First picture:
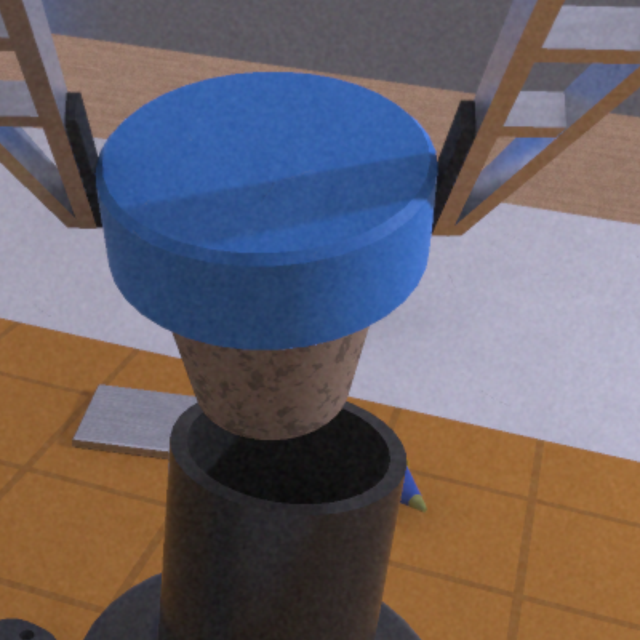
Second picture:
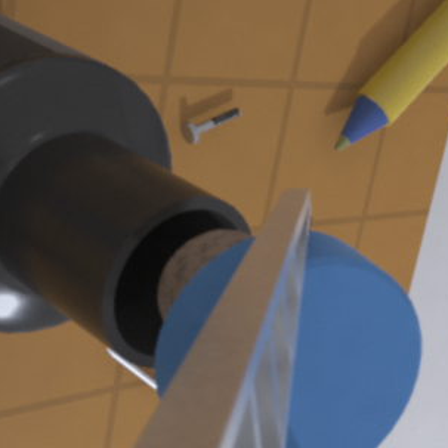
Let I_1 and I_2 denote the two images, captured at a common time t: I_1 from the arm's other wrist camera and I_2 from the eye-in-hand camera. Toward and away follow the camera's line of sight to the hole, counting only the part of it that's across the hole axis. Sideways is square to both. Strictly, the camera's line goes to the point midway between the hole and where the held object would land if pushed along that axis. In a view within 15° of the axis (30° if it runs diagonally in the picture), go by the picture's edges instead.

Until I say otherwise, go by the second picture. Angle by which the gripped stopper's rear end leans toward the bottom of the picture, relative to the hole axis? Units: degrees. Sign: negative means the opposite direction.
7
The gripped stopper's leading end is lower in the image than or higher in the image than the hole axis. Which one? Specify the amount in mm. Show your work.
Leading end at (217, 287), hole at (182, 284)
Gap along the axis ≈ 9.9 mm
Pushed straight in, it lands at (184, 267)
Its miss has a component of 15.5 px toward the top of the picture
Scale that way ≈ 5.32 px/mm
Offset = 15.5 / 5.32 = 2.9 mm
=> 2.9 mm higher
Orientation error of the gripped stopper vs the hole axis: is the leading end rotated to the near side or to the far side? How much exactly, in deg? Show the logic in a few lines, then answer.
Leading end at (217, 287)
30 mm back along its center line: (287, 358)
If it were straight, that would be at (330, 357)
The difference has a component of 29.3 px to the near side
At about 3.64 px/mm, that's 29.3 / 3.64 = 8.0 mm
Its rear end leans asin(8.0 / 30) = 15° that way, so its leading end points to the far side
=> 15° to the far side
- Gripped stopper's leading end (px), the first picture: (271, 382)
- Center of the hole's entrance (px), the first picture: (288, 444)
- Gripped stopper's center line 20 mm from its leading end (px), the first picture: (268, 275)
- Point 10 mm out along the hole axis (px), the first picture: (295, 386)
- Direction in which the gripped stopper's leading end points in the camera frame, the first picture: [0.04, 0.72, 0.70]
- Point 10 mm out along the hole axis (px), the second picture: (215, 305)
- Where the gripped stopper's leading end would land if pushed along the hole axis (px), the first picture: (265, 440)
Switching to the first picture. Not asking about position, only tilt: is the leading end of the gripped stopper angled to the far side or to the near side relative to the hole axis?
Far side
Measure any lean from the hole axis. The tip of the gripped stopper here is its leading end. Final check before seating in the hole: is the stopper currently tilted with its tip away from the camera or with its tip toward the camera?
It is tilted with its tip 16° away from the camera.
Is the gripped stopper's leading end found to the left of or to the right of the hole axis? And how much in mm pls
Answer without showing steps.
3.5 mm left
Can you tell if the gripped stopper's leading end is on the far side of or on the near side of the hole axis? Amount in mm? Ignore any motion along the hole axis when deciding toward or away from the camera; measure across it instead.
0.5 mm to the far side
